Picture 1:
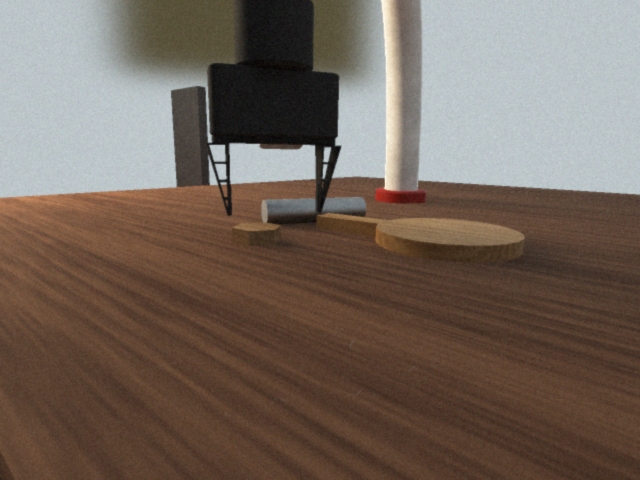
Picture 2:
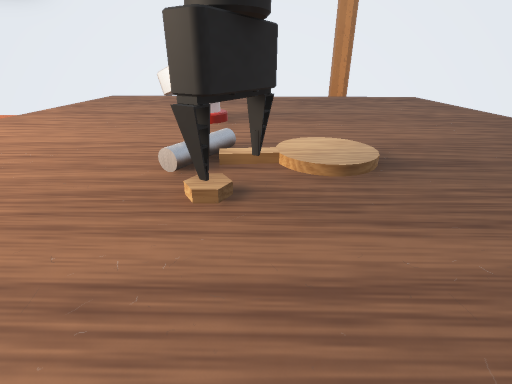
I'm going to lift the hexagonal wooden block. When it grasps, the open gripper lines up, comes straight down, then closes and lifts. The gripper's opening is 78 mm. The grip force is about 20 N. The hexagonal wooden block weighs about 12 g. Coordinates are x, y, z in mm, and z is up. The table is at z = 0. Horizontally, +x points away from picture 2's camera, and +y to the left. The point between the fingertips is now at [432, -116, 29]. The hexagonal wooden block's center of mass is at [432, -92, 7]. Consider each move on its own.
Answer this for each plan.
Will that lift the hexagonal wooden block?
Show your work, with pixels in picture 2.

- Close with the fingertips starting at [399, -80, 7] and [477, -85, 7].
Open fingertips: [189, 202] and [208, 170]
Their height above the table: 7 mm
Way in: clear.
The fingers overlap it by 6 mm from their tips.
Width at the pads: 40 mm
Once gripped, the pads press on it head-on.
Weight: about 12 g
Center of mass: [208, 187], 10 mm horizontally from the middle of where it's gripped
The pads can hold that.
Answer: Yes.

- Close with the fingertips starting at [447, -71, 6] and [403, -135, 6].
Open fingertips: [190, 182] and [253, 201]
Their height above the table: 6 mm
Way in: clear.
The fingers overlap it by 8 mm from their tips.
Width at the pads: 40 mm
Once gripped, the pads press on it head-on.
Weight: about 12 g
Center of mass: [208, 187], 1 mm horizontally from the middle of where it's gripped
The pads can hold that.
Answer: Yes.

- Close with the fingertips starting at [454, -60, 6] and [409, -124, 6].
Open fingertips: [181, 179] and [240, 198]
Their height above the table: 6 mm
Way in: clear.
The fingers overlap it by 8 mm from their tips.
Width at the pads: 40 mm
Once gripped, the pads press on it about 5° from head-on.
Weight: about 12 g
Center of mass: [208, 187], 1 mm horizontally from the middle of where it's gripped
The pads can hold that.
Answer: Yes.

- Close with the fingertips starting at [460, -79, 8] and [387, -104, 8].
Open fingertips: [200, 175] and [215, 207]
Their height above the table: 8 mm
Way in: clear.
The fingers overlap it by 5 mm from their tips.
Width at the pads: 43 mm
Once gripped, the pads press on it about 10° from head-on.
Weight: about 12 g
Center of mass: [208, 187], 3 mm horizontally from the middle of where it's gripped
The pads can hold that.
Answer: Yes.

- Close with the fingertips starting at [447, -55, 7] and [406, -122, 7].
Open fingertips: [175, 181] and [237, 199]
Their height above the table: 7 mm
Way in: clear.
The fingers overlap it by 7 mm from their tips.
Width at the pads: 40 mm
Once gripped, the pads press on it head-on.
Weight: about 12 g
Center of mass: [208, 187], 6 mm horizontally from the middle of where it's gripped
The pads can hold that.
Answer: Yes.
